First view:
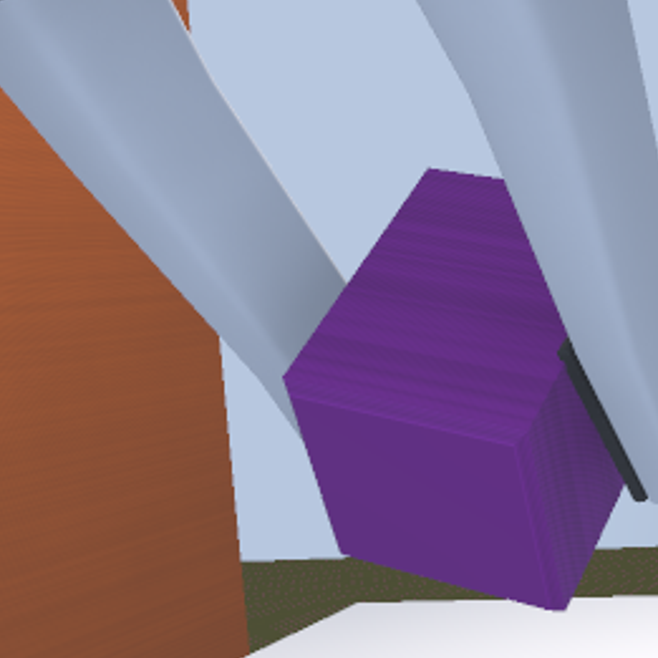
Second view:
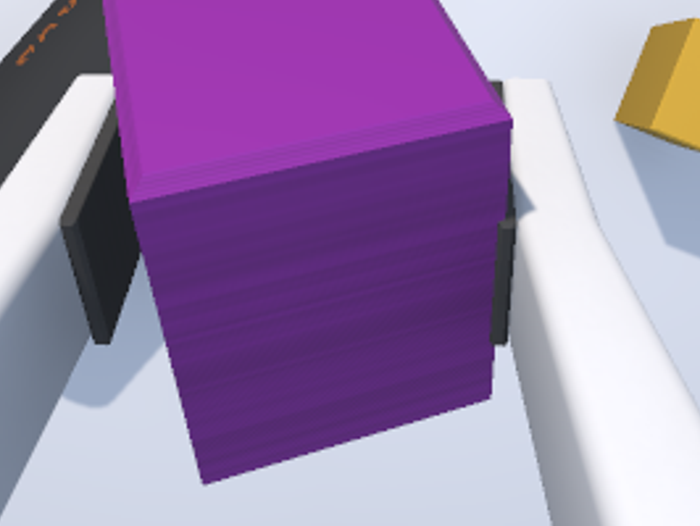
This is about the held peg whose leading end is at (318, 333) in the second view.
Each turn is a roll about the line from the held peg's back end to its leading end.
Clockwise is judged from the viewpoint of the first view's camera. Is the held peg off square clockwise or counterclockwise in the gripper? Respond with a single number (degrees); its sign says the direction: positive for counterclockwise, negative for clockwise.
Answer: -19
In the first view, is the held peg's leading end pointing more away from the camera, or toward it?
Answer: toward
